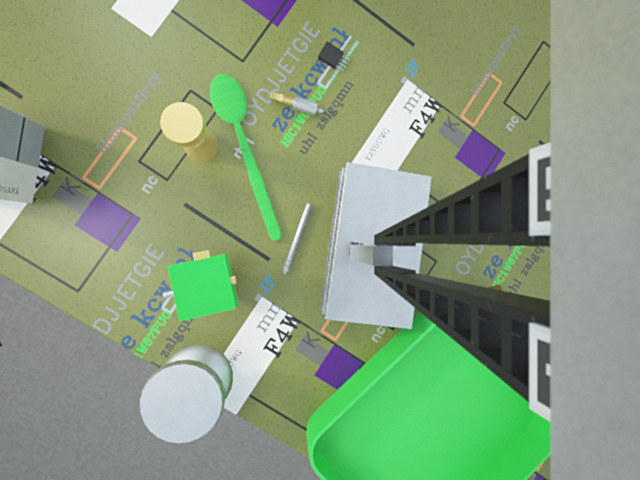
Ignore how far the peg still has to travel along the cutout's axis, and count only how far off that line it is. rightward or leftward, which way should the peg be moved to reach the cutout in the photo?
rightward

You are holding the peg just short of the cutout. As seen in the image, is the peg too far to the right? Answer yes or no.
No

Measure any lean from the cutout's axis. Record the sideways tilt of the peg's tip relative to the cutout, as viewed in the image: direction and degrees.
Right, 3°

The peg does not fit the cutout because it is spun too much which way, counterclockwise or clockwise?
counterclockwise

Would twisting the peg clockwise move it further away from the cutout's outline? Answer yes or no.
No

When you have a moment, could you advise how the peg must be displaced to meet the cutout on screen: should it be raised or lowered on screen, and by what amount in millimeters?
Raised, 1.2 mm

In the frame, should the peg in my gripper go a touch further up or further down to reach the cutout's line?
up
